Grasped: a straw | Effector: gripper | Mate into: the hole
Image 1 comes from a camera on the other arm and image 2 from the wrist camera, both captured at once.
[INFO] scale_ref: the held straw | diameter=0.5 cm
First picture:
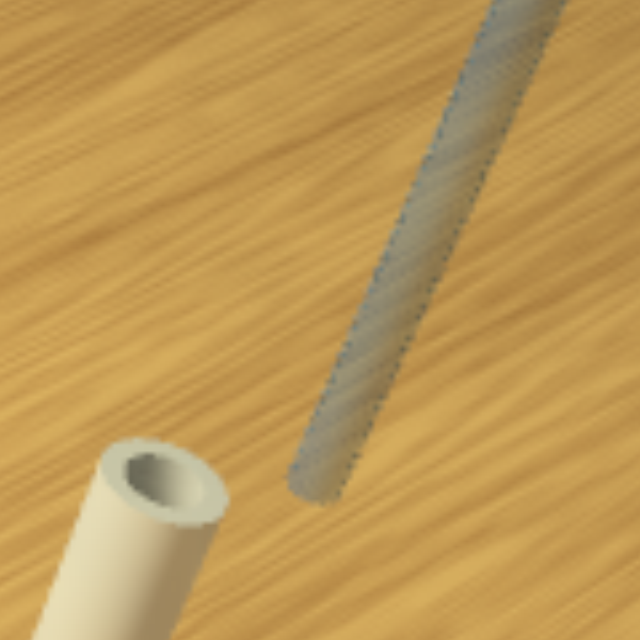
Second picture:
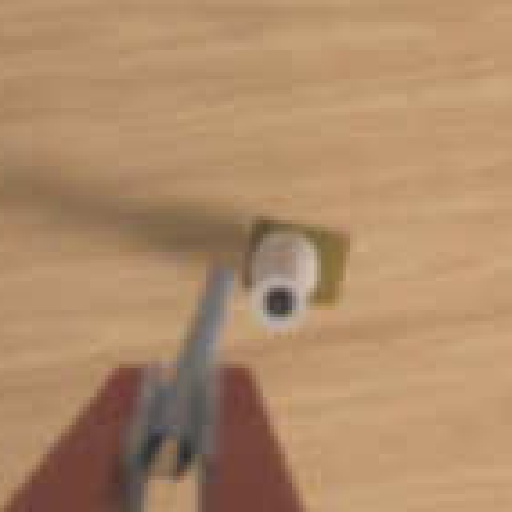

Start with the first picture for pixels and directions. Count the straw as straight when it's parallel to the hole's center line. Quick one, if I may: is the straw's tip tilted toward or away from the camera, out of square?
Away

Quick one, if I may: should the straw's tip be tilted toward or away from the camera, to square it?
Toward

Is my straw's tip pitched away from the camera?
Yes.

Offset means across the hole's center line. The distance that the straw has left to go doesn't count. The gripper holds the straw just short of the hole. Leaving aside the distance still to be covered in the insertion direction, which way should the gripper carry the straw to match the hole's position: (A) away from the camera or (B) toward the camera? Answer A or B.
B

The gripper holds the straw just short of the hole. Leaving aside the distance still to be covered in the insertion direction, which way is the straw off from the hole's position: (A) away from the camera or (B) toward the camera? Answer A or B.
A

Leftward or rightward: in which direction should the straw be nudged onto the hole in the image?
Leftward

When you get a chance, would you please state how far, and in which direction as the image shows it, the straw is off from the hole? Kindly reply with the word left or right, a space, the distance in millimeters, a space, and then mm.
right 11.9 mm
